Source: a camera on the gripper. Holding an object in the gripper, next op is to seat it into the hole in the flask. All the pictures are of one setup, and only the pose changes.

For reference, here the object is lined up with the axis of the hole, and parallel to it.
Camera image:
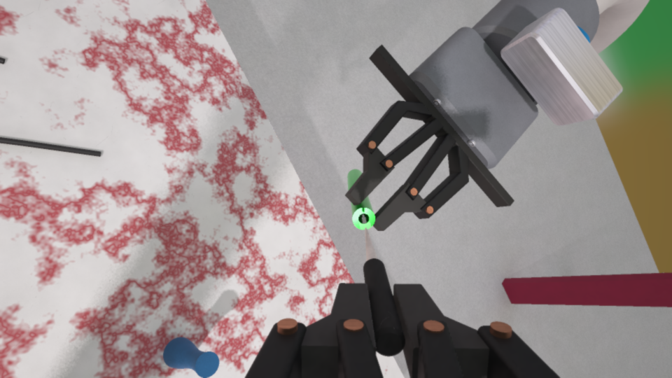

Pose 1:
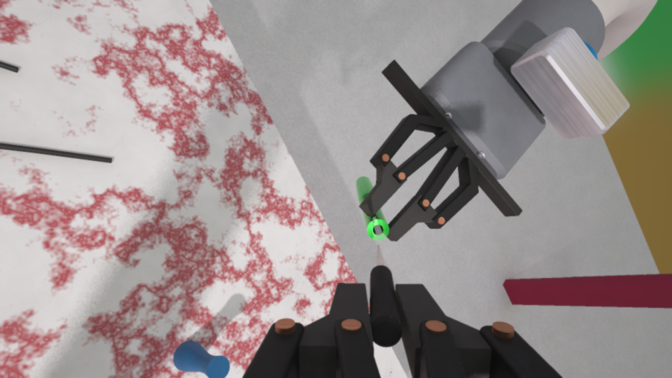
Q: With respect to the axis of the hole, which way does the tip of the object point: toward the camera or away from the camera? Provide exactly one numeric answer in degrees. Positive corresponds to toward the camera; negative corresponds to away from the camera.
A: -8

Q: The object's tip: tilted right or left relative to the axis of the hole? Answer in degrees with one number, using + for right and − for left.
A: 2

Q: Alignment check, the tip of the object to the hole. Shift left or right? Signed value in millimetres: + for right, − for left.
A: 2

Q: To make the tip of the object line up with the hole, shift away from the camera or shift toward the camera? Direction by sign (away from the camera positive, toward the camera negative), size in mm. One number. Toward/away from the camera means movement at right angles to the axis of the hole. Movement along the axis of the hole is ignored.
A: 0
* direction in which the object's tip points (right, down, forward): [0.10, -0.06, 0.99]
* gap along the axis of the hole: 25 mm
